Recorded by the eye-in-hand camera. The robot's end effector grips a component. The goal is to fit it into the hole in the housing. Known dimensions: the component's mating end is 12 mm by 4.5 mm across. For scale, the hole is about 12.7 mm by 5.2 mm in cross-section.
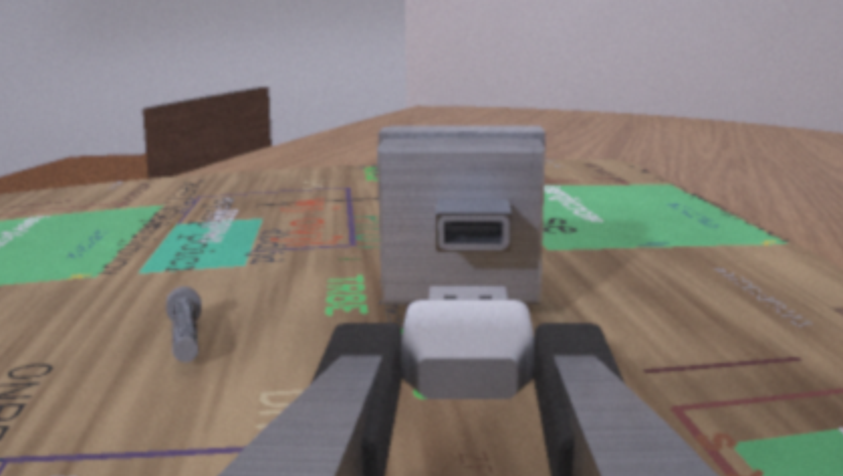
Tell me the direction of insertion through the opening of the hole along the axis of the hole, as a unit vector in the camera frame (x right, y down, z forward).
[0.00, -0.38, 0.93]
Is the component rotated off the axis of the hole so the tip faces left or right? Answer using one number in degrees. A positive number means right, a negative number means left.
0.0
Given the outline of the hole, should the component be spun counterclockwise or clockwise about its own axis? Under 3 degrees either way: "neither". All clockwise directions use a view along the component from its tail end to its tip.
neither
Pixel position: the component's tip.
[467, 299]
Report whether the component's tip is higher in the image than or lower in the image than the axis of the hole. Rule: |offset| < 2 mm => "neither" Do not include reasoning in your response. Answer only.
neither
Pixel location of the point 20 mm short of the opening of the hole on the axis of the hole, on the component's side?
[474, 258]
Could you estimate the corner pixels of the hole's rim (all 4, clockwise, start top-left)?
[443, 220], [503, 220], [503, 244], [443, 244]
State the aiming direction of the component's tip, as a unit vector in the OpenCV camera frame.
[0.00, -0.38, 0.93]
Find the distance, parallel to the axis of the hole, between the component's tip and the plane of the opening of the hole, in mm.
Can't tell exactly from nearly end-on: about 35 to 53 mm. A look from the side would help.
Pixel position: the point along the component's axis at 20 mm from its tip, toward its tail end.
[467, 347]
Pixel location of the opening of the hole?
[473, 232]
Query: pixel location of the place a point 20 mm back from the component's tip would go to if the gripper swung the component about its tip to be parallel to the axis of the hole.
[467, 347]
